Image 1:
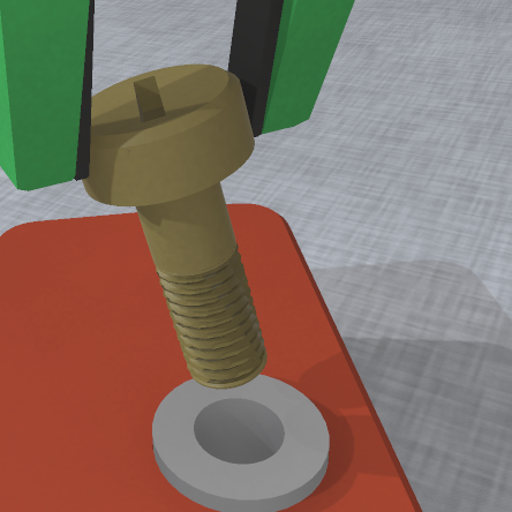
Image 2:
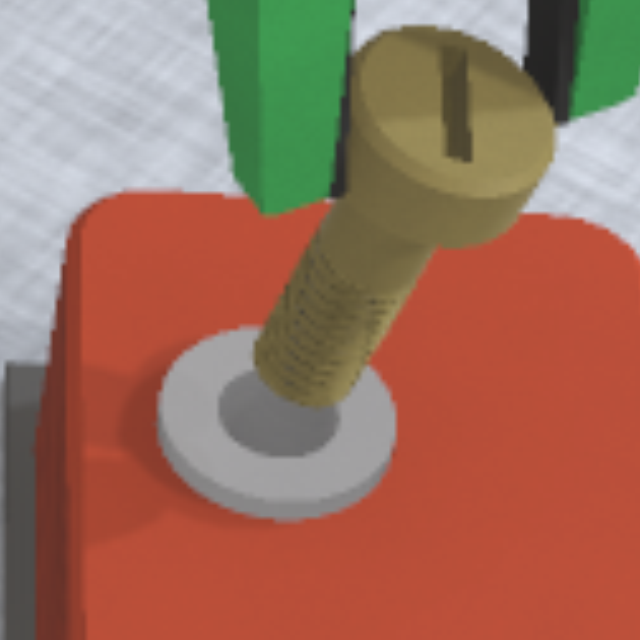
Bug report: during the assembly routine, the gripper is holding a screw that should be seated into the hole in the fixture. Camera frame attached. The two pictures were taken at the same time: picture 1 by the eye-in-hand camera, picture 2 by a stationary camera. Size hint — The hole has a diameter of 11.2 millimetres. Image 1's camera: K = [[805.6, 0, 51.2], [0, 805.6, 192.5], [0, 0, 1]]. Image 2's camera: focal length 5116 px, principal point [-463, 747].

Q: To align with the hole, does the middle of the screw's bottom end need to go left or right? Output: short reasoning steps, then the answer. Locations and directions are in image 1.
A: Leading end at [228, 363], hole at [238, 429]
Gap along the axis ≈ 8.8 mm
Pushed straight in, it lands at [228, 416]
Its miss has a component of 9.8 px left
Scale that way ≈ 8.06 px/mm
Offset = 9.8 / 8.06 = 1.2 mm
So: right
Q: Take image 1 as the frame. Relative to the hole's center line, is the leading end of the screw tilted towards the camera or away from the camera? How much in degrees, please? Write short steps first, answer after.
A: If it were straight, the screw would be seen about 49° from end-on
It's seen about 51° from end-on
Its top leans 51 - 49 = 2° away from the camera, so its leading end points towards the camera
So: towards, 2°
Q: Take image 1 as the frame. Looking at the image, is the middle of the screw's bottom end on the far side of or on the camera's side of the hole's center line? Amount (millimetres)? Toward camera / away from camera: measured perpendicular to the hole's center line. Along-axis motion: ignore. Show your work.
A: Image 1: leading end at [228, 363], hole at [238, 429]
Image 2: leading end at [302, 367], hole at [278, 412]
Let g be the gap along the axis, d the offset away from image 1's camera, and s the offset to the right in image 1
s ≈ -1.2 mm
In image 1 it looks 7.7 mm out along the axis: 0.7 g + 0.71 d + 0.01 s = 7.7
In image 2 it looks 4.4 mm out along the axis: 0.69 g - 0.72 d - 0.01 s = 4.4
Solving: g = 8.7 mm, d = 2.3 mm
So: far side, 2.3 mm
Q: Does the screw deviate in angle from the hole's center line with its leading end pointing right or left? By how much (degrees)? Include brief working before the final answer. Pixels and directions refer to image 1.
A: Leading end at [228, 363]
30 mm back along its center line: [164, 150]
If it were straight, that would be at [226, 145]
The difference has a component of 62.2 px left
At about 9.47 px/mm, that's 62.2 / 9.47 = 6.6 mm
Its top leans asin(6.6 / 30) = 13° that way, so its leading end points right
So: right, 13°
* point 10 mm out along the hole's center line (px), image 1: [238, 368]
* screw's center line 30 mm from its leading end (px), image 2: [427, 151]
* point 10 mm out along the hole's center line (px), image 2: [294, 337]
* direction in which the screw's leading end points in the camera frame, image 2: [-0.24, 0.55, 0.80]
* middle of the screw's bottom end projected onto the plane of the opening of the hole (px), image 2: [288, 432]
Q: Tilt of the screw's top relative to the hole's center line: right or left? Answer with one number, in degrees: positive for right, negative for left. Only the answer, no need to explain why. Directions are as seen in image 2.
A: 13
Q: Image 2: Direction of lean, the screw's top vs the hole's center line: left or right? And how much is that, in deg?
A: right, 13°
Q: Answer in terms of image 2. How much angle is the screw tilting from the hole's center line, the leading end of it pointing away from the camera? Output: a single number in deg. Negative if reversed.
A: 1
